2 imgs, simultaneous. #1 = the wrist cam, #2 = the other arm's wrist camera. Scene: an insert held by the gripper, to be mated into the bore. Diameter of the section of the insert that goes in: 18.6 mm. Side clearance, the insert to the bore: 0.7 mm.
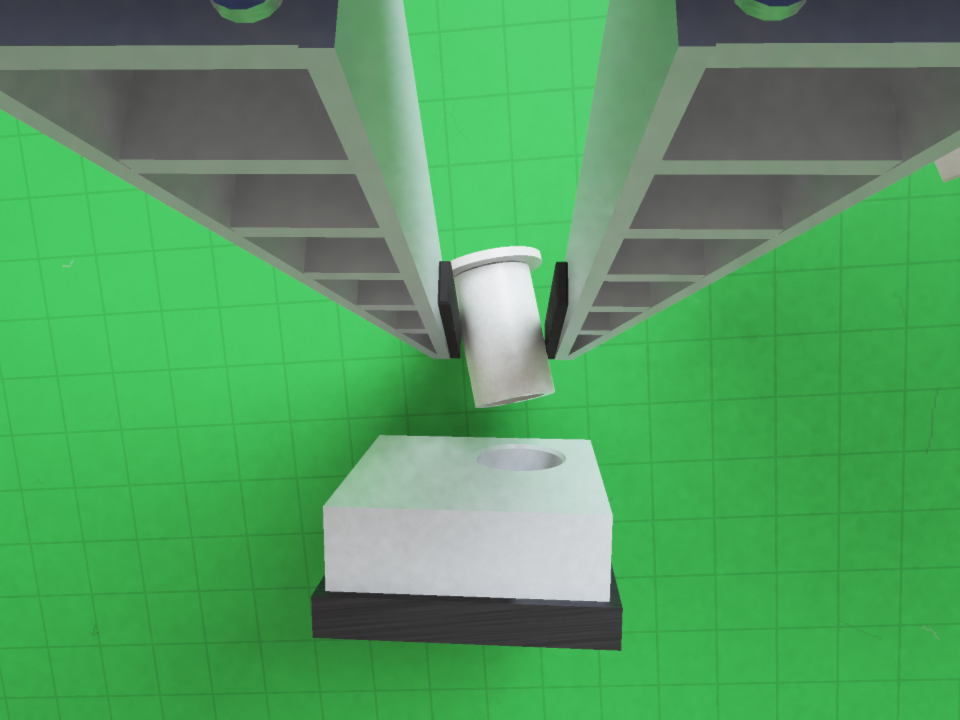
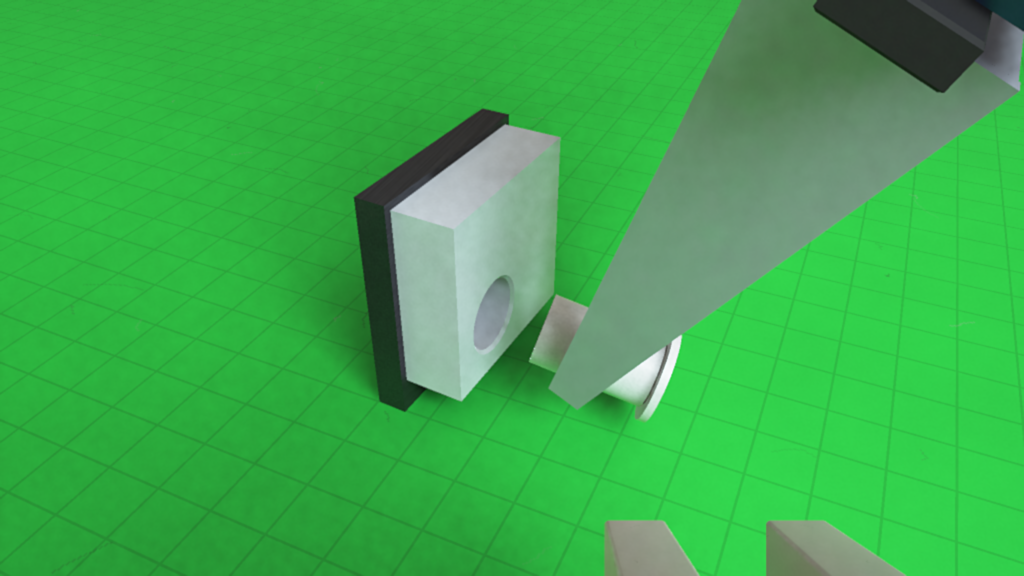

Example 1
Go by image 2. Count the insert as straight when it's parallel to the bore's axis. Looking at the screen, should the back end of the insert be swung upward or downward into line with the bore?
upward
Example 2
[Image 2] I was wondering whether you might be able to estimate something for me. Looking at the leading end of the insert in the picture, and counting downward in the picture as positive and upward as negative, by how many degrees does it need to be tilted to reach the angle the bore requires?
+3°
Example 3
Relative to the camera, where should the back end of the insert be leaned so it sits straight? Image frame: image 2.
Toward the camera
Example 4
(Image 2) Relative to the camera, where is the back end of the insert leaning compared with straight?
Away from the camera
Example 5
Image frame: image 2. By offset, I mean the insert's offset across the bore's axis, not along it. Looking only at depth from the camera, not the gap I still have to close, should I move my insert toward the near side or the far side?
Toward the near side.
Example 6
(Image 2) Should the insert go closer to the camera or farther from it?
Closer
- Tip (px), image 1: x=515, y=399
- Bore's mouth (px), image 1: x=519, y=456
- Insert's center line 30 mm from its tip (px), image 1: x=490, y=275
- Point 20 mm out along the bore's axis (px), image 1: x=520, y=372
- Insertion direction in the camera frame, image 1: [0.00, 0.99, 0.16]
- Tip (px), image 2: x=542, y=328
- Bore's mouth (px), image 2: x=494, y=314
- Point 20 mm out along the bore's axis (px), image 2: x=563, y=338
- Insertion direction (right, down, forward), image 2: [-0.88, -0.28, 0.39]
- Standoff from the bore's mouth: 13.5 mm
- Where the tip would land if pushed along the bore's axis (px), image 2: x=496, y=312
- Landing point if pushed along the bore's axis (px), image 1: x=514, y=456
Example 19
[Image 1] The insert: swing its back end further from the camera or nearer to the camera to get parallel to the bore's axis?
Nearer
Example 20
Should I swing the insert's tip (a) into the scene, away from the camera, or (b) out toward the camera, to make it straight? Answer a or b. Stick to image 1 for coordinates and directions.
a
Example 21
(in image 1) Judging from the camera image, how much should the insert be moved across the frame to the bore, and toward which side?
1.1 mm toward the right
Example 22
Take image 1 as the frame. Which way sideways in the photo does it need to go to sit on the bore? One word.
right
